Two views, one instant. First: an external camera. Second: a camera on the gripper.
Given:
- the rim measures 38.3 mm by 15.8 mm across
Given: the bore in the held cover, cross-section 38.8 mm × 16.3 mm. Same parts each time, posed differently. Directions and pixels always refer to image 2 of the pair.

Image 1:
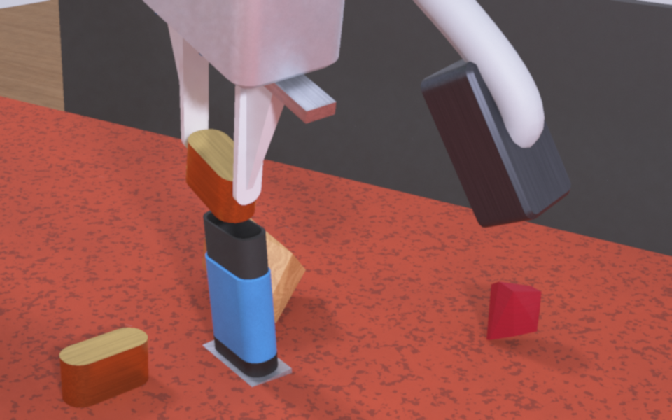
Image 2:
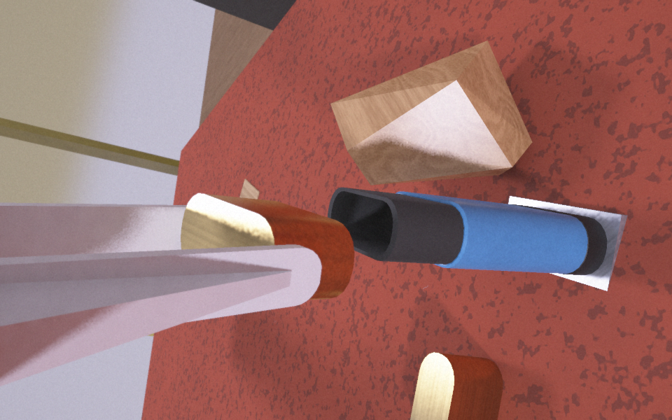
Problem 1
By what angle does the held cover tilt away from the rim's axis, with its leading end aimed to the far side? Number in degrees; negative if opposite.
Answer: 15

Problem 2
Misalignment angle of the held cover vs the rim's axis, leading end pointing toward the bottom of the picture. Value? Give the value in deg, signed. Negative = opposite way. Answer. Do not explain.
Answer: -1

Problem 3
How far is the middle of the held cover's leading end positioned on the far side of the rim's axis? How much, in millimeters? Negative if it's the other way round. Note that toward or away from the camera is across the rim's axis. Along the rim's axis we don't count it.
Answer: -1

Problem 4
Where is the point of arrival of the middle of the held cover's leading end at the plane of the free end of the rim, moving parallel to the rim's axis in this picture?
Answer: [359, 250]

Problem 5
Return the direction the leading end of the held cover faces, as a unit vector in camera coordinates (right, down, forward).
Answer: [0.74, 0.07, 0.67]

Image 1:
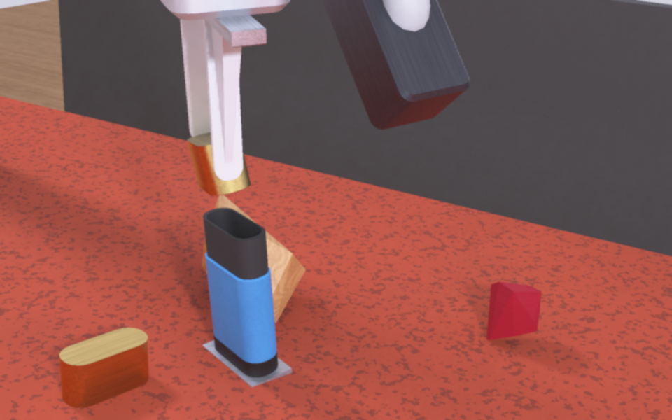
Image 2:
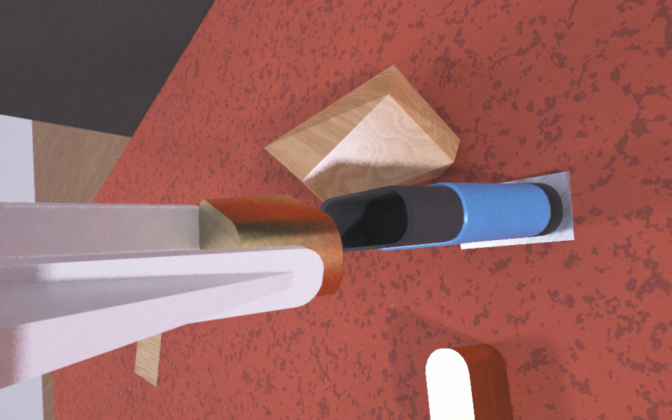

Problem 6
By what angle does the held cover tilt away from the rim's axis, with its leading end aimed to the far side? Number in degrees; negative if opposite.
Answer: -16

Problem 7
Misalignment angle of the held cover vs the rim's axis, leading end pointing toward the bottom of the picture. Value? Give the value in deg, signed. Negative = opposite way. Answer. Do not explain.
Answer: -1

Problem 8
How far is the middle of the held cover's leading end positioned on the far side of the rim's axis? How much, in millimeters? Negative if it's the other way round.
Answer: -2

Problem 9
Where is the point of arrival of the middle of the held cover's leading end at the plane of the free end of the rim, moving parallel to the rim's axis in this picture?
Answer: [368, 236]

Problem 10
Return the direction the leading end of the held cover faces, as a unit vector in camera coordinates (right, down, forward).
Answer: [0.90, -0.07, 0.43]
